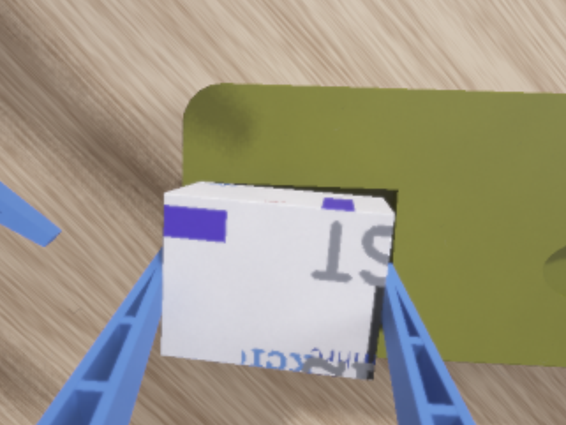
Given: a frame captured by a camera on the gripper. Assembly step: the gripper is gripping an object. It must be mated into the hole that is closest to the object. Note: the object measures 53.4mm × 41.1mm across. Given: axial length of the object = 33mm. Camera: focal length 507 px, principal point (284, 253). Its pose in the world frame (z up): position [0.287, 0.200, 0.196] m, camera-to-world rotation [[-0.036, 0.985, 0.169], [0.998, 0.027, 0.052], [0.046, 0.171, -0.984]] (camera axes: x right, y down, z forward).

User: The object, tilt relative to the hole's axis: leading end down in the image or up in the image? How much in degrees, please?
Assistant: 3.0° up
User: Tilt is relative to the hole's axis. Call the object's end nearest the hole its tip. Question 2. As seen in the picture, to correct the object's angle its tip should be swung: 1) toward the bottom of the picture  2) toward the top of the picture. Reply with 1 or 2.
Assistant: 1
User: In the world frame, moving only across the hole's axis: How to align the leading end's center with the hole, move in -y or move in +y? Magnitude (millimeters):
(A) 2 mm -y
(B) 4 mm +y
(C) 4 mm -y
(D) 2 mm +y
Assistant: B
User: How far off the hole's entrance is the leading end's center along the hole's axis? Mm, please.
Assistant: Can't tell exactly from nearly end-on: roughly 0 to 17 mm. A look from the side would help.
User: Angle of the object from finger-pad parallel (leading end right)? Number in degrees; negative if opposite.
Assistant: +6.4
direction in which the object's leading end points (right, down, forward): [0.11, -0.22, 0.97]
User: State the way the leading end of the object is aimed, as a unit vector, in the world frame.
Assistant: [-0.05, 0.15, -0.99]
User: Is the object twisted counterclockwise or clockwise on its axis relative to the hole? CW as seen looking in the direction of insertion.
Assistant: clockwise
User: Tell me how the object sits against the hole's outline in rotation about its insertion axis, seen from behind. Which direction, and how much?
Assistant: Clockwise, 2.7 degrees
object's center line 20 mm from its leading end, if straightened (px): (281, 271)
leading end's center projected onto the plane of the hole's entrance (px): (285, 254)
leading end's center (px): (285, 257)
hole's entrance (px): (300, 258)
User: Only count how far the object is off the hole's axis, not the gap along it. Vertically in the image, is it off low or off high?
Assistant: High
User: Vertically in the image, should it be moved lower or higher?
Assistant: Lower
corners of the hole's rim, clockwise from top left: (209, 182), (398, 189), (387, 332), (207, 324)
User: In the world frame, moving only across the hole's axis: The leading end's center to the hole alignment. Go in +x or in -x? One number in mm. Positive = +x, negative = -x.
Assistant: +1
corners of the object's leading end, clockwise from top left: (201, 181), (382, 197), (366, 331), (195, 312)
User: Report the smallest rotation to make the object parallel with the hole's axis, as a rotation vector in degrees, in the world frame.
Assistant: [-4, -3, 0]
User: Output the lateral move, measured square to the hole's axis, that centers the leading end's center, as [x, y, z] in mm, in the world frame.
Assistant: [1.1, 4.5, 0.4]
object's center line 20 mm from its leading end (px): (277, 275)
